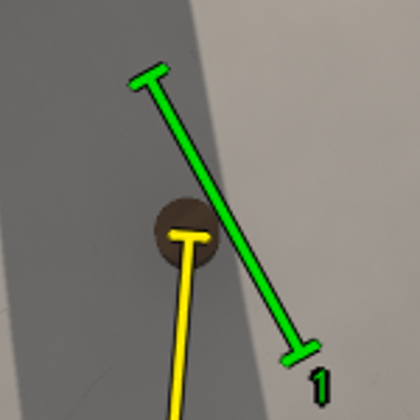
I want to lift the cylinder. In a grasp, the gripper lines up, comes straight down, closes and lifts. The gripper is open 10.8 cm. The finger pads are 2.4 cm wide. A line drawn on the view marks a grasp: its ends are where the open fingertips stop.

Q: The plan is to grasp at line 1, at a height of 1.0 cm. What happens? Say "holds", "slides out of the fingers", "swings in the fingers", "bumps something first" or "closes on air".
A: holds
